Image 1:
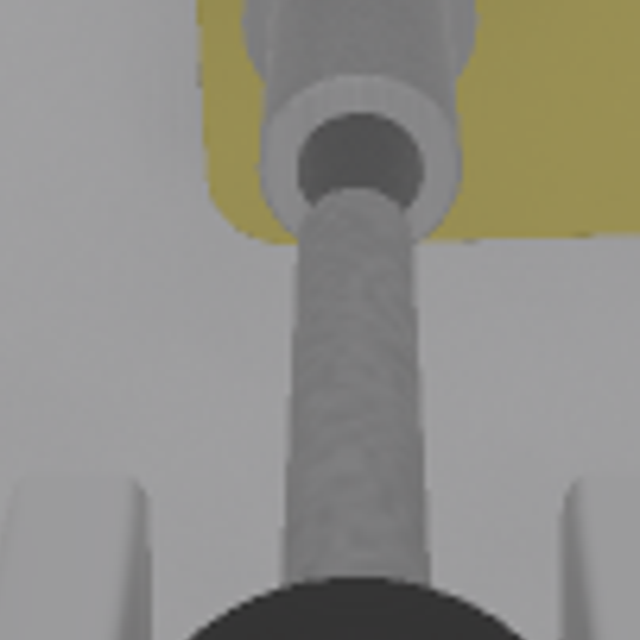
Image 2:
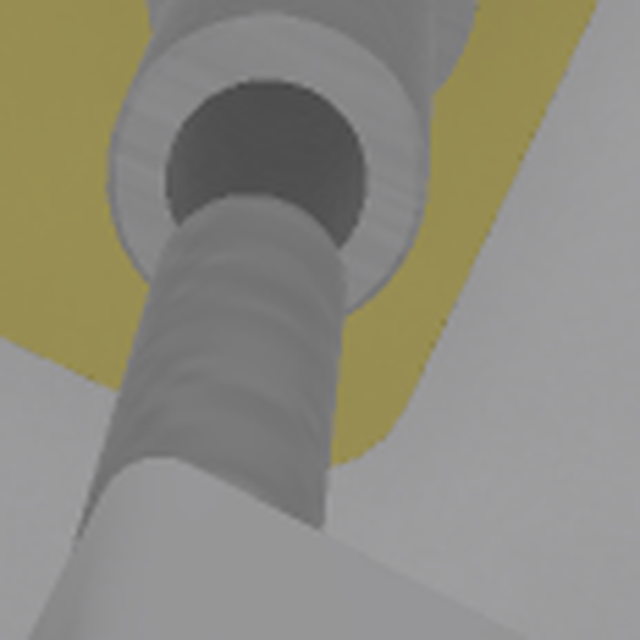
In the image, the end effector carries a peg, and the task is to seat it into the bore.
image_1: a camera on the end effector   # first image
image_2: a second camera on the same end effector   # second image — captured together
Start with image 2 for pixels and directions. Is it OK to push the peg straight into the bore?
Yes. It's lined up and straight, so push it straight in.
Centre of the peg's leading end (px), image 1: [355, 240]
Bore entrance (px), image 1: [360, 170]
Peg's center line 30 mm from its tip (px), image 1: [355, 574]
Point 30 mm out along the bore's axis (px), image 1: [361, 467]
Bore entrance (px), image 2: [266, 180]
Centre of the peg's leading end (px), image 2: [249, 291]
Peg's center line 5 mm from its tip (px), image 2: [233, 372]
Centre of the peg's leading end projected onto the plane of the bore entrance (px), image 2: [274, 176]
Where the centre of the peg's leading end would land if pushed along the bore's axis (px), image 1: [355, 167]
